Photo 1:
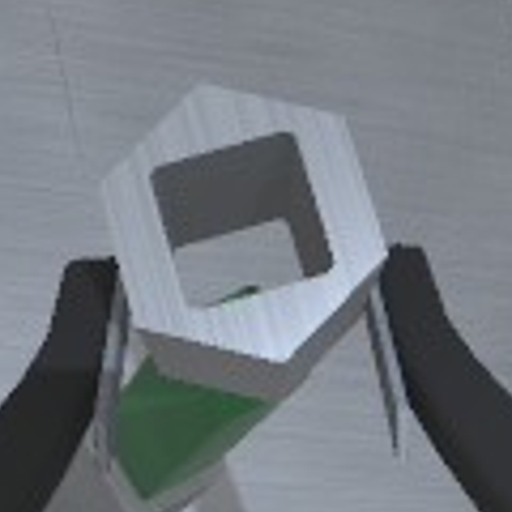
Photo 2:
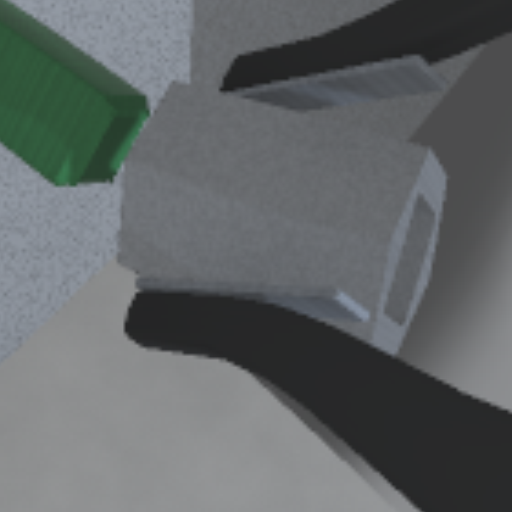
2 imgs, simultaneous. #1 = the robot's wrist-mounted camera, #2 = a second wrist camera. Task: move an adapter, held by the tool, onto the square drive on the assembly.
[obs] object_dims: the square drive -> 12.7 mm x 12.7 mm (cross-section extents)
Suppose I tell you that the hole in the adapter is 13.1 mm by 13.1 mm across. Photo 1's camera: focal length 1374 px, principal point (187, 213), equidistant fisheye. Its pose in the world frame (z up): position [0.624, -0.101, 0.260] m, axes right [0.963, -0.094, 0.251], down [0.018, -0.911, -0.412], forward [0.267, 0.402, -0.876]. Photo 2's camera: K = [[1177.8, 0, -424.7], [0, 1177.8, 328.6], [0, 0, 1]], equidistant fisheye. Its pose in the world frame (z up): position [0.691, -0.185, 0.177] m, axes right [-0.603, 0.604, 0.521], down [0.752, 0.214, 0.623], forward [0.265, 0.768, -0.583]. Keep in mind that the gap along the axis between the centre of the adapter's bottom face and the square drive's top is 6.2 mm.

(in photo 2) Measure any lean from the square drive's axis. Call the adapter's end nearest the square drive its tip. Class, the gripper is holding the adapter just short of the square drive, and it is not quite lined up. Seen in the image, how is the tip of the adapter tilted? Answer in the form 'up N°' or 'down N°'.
down 19°
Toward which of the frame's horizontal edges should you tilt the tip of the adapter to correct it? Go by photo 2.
Toward the top edge
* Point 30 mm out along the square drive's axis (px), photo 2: (309, 307)
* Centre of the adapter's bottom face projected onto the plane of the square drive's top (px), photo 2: (127, 154)
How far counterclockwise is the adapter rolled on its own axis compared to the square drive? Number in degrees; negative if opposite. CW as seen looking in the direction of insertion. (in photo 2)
-15
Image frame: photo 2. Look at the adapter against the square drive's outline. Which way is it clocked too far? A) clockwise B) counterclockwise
A
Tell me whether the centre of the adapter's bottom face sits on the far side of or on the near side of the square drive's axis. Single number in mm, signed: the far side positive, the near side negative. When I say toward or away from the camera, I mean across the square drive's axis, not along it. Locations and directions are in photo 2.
4
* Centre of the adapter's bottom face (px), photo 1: (244, 290)
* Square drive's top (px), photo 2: (113, 149)
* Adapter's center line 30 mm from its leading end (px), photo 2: (396, 256)
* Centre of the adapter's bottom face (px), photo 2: (165, 183)
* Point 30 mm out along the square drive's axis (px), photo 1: (336, 239)
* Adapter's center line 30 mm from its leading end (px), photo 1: (241, 224)
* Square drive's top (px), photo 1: (243, 347)
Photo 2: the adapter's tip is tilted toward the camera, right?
no
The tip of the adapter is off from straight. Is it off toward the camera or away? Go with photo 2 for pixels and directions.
away
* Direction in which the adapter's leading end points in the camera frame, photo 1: [0.05, 0.24, 0.97]
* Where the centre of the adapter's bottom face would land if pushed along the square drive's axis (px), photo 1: (228, 310)
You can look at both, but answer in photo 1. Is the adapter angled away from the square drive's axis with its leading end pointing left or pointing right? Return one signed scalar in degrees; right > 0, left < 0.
17
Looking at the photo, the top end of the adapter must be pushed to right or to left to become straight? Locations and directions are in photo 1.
right
